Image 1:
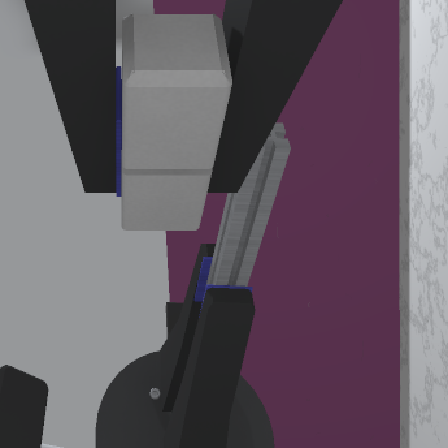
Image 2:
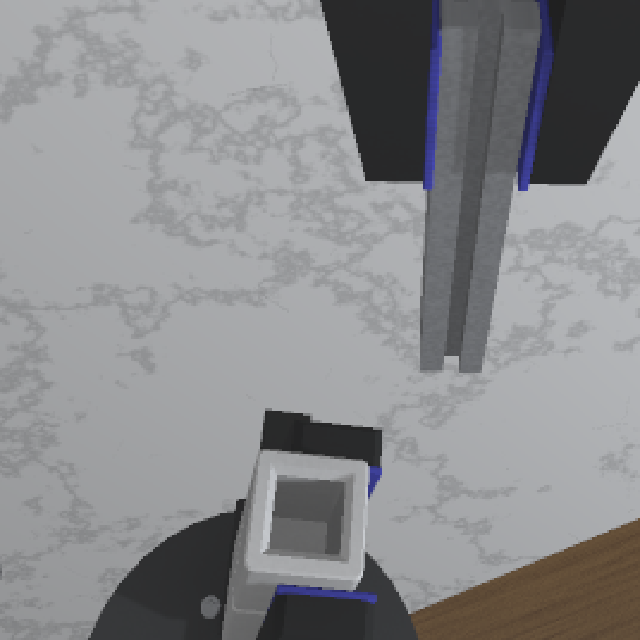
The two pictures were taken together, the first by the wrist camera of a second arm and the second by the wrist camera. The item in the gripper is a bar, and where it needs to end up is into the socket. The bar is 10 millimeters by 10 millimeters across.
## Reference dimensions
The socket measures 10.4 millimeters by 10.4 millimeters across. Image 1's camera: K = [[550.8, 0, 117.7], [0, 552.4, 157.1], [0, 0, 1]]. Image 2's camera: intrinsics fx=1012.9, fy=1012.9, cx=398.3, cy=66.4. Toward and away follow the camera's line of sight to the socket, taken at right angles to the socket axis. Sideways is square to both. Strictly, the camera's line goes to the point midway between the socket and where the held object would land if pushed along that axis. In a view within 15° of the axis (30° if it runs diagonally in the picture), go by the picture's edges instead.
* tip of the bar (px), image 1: (267, 134)
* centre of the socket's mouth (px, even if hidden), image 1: (158, 198)
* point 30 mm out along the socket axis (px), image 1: (152, 259)
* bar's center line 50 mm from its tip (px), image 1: (233, 257)
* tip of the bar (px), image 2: (450, 342)
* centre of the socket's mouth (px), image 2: (309, 512)
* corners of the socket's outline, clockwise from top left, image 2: (277, 472), (346, 479), (341, 553), (269, 546)
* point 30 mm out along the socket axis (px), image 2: (340, 432)
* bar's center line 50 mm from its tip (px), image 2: (469, 171)
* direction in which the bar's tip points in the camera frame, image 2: [-0.01, 0.65, 0.76]
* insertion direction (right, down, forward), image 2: [-0.20, 0.65, 0.73]
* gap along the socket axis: 2.0 mm
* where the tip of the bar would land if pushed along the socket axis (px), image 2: (447, 348)
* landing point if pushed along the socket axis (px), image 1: (268, 129)
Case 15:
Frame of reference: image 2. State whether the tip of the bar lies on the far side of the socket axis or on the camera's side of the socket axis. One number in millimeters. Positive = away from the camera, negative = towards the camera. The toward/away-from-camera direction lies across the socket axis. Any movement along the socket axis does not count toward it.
+34.1
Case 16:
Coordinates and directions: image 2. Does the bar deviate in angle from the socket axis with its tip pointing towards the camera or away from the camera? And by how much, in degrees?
away, 6°
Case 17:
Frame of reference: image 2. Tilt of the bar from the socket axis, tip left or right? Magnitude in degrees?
right, 9°
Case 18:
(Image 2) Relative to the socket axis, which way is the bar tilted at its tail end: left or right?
left
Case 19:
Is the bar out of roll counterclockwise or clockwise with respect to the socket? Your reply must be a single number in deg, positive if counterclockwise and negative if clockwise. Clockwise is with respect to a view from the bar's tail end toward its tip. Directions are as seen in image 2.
+2
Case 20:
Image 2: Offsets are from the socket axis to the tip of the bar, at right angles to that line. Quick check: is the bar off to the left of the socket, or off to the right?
It's off to the right.
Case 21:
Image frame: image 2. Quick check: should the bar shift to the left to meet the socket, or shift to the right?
It should shift to the left.
